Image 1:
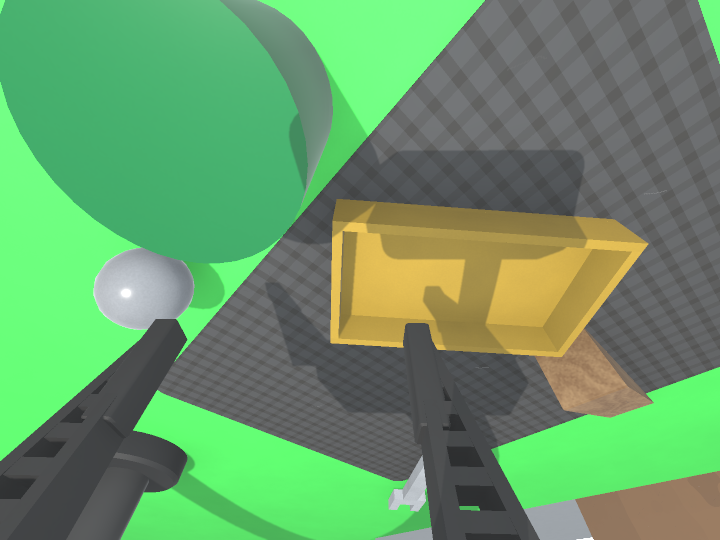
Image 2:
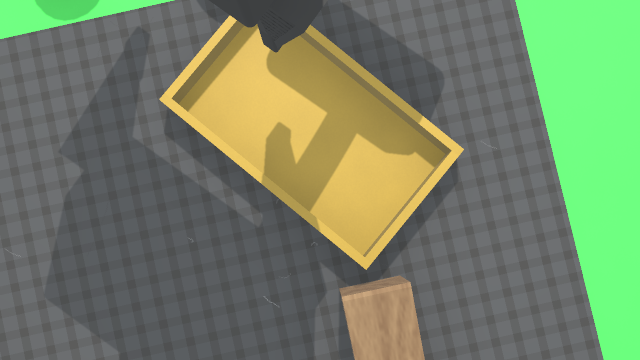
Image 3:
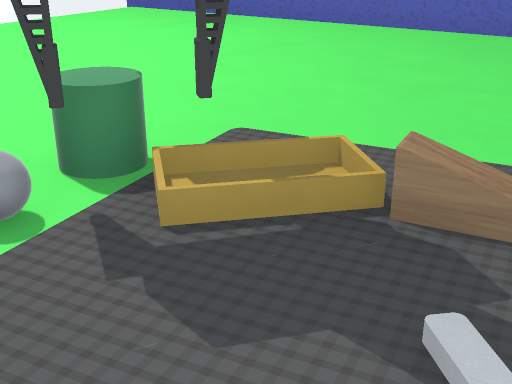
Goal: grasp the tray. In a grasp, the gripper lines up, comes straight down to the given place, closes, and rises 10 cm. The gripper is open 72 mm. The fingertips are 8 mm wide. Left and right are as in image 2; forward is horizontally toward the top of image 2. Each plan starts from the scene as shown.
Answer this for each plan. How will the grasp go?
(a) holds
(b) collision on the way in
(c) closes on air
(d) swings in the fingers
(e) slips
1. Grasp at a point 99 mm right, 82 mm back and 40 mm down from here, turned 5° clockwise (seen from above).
a
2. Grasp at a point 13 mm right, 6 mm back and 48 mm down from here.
a
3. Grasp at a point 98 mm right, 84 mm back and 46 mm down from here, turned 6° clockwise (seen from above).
a
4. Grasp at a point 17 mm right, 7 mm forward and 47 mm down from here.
b
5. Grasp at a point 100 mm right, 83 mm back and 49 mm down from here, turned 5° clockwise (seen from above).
a
